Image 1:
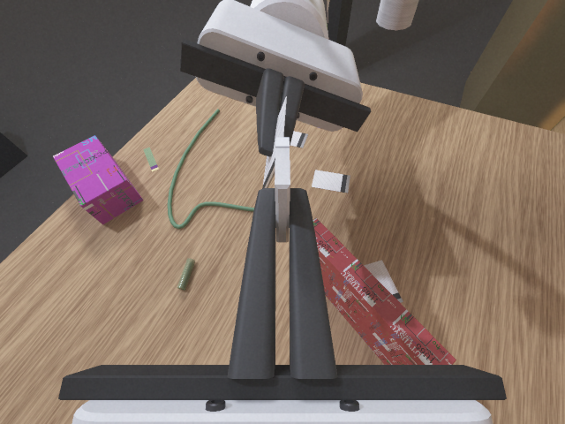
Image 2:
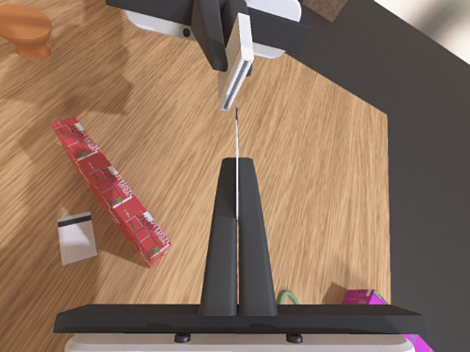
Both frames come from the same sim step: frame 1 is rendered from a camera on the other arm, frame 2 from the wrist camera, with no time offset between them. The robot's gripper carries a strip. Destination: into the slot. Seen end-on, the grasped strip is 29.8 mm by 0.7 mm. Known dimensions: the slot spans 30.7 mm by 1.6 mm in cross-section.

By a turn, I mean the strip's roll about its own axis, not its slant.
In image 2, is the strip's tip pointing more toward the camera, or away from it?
away
